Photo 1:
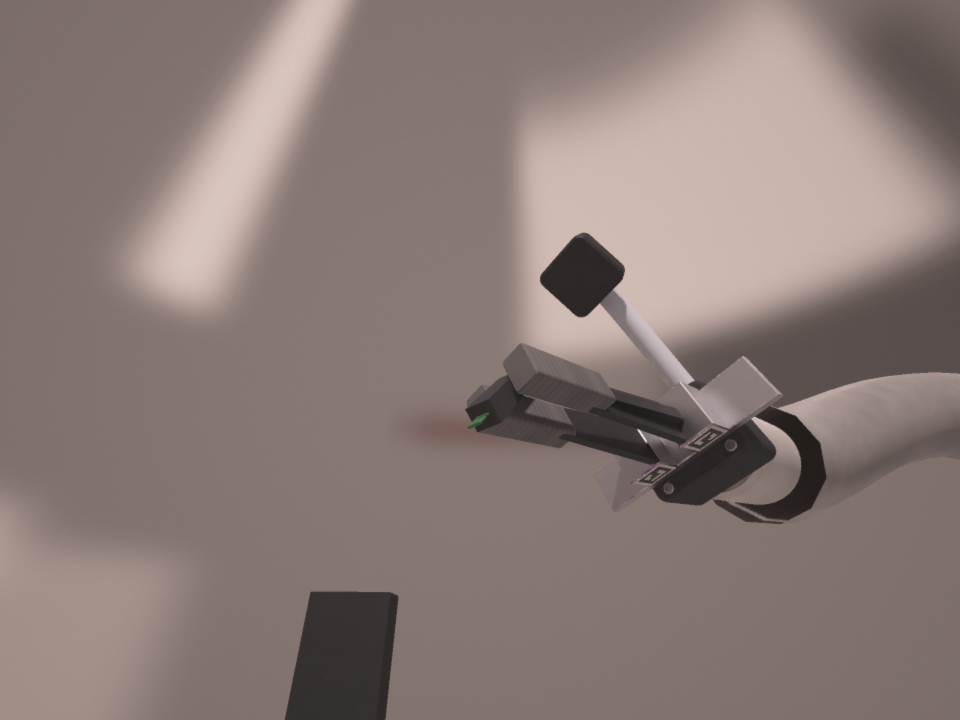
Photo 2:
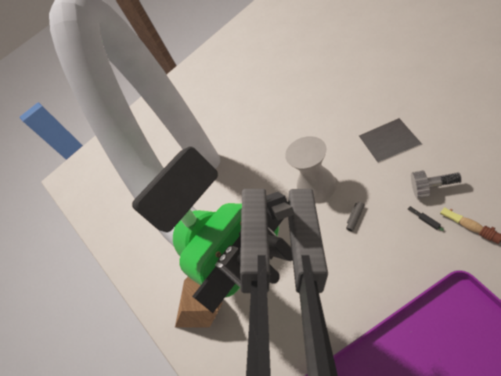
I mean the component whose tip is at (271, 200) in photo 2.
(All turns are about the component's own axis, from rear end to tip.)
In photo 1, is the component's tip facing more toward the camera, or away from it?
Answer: toward
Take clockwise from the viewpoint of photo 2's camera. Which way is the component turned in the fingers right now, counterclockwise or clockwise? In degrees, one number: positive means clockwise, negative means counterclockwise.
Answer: -20
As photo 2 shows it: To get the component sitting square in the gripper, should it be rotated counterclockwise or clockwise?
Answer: clockwise
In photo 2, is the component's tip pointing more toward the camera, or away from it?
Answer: away
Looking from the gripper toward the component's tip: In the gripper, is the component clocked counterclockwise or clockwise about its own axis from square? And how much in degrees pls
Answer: 20° counterclockwise
